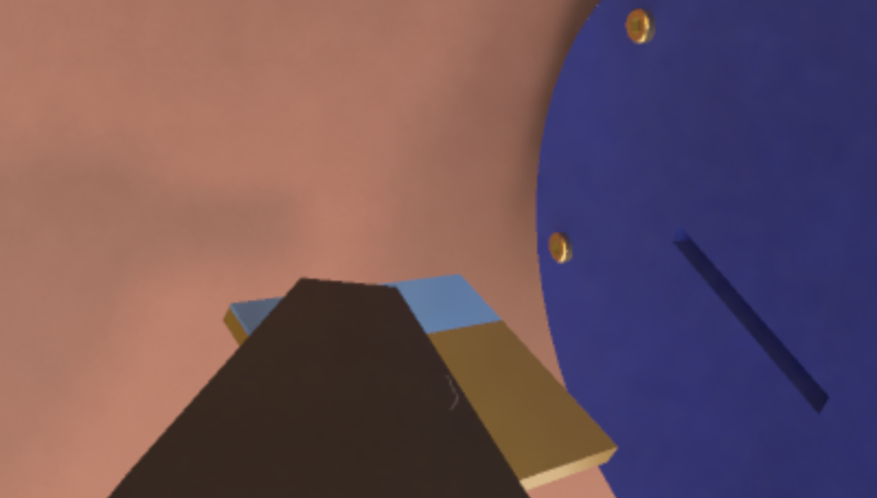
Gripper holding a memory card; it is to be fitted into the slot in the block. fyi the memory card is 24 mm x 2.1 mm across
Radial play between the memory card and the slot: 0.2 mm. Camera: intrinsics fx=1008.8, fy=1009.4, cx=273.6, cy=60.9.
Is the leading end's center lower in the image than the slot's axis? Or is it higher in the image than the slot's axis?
lower
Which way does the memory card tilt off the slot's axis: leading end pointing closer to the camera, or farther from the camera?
farther
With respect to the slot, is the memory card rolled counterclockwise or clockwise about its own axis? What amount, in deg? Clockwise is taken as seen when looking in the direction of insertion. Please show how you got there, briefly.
Across its leading end, its midline runs from (456, 280) to (613, 454)
Matched to the slot, that would run from (456, 281) to (614, 453)
So it's rolled about 0°
=> 0 deg
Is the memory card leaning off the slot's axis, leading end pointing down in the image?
no
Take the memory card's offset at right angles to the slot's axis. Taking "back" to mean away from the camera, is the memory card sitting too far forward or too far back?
too far back
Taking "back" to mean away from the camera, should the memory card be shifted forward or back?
forward
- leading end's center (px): (529, 360)
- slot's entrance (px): (743, 311)
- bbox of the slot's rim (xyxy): [672, 225, 829, 414]
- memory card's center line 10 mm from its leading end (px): (465, 375)
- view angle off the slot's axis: 50 deg
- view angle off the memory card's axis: 39 deg
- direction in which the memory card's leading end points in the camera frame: [0.78, 0.05, 0.63]
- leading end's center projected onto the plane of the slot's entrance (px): (712, 333)
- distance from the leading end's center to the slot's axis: 6.0 mm
